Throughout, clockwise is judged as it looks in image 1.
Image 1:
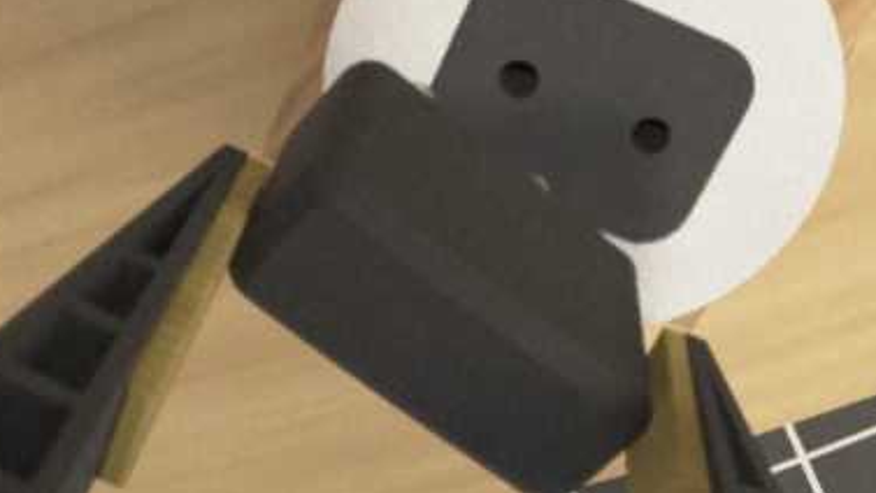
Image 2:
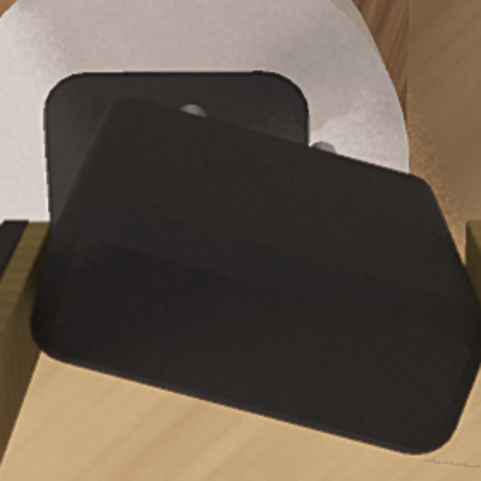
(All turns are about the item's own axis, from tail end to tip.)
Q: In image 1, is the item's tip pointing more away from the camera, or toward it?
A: away

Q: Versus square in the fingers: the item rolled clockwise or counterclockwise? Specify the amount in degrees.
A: clockwise, 17 degrees

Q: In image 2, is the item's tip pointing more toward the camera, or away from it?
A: away

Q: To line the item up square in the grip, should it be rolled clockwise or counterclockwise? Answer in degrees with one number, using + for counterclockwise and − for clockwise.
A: 17
